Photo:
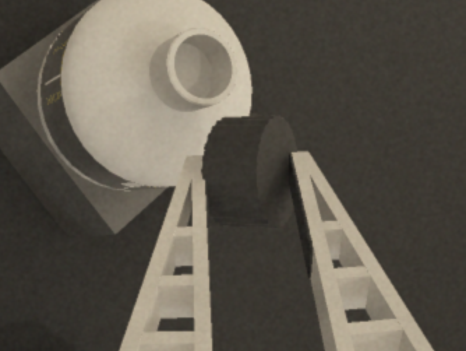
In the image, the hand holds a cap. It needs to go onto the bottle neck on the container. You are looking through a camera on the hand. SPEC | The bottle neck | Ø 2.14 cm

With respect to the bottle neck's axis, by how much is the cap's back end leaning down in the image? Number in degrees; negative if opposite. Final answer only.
13

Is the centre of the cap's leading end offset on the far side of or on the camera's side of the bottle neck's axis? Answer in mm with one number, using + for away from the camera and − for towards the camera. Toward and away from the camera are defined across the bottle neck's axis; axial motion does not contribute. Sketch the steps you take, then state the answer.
Leading end at (227, 171), bottle neck at (203, 66)
Gap along the axis ≈ 10.1 mm
Pushed straight on, it lands at (207, 174)
Its miss has a component of 25.7 px towards the camera
Scale that way ≈ 3.33 px/mm
Offset = 25.7 / 3.33 = 7.7 mm
Answer: -7.7

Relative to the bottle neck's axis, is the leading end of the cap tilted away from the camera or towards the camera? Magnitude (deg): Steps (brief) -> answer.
Leading end at (227, 171)
10 mm back along its center line: (264, 171)
If it were straight, that would be at (248, 168)
The difference has a component of 18.6 px away from the camera
At about 3.56 px/mm, that's 18.6 / 3.56 = 5.2 mm
Its back end leans asin(5.2 / 10) = 31° that way, so its leading end points towards the camera
Answer: Towards, 31°
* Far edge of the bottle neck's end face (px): (235, 58)
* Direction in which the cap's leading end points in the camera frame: [-0.89, 0.09, 0.44]
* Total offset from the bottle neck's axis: 28.7 mm
